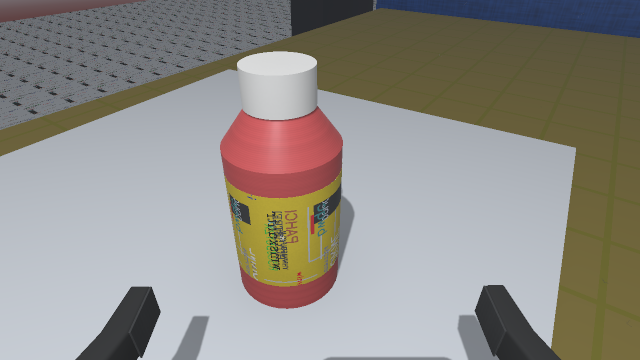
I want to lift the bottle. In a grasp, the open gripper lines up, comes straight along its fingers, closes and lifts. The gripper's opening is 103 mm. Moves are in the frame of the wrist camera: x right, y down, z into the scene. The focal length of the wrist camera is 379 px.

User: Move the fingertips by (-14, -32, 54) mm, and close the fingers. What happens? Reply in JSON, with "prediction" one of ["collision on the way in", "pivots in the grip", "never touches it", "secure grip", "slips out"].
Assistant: {"prediction": "secure grip"}

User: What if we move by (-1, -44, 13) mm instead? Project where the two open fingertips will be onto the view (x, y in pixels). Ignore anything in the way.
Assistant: (169, 164) and (459, 163)
